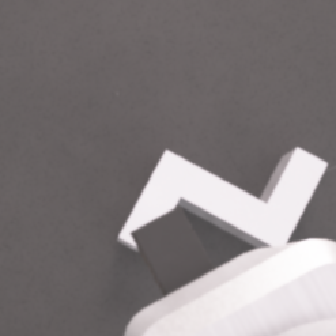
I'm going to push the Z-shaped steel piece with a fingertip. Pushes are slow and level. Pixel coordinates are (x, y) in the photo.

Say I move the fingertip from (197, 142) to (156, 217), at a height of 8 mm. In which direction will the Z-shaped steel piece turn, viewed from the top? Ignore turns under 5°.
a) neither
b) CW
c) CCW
c
